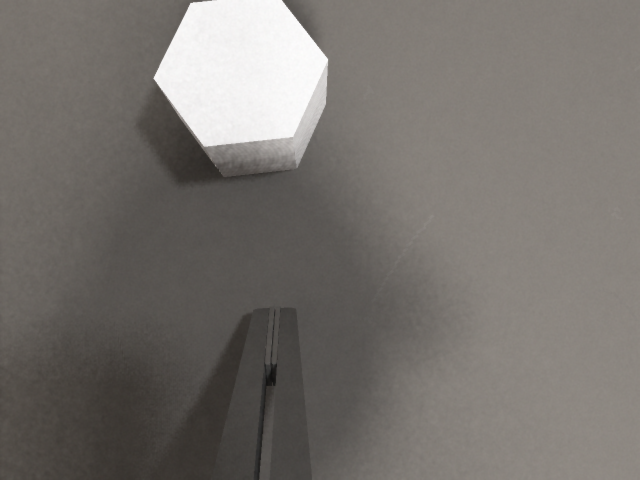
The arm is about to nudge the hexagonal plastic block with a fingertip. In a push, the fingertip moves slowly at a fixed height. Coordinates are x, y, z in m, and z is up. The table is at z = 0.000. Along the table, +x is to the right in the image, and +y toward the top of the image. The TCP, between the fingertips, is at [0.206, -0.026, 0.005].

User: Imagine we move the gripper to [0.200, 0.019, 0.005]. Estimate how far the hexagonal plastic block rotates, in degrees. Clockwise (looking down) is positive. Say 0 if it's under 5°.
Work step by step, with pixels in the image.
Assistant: The push goes from [275, 316] to [255, 143].
In the image, it goes mostly up.
The center of mass is at [248, 92]. Projected to the push's height, it's at [251, 104].
The push's line passes through the center of mass.
Pushing up, through the center of mass, slides it with almost no turn.
Answer: 0

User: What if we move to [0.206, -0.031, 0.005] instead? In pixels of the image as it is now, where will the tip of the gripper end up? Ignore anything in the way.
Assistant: [275, 336]
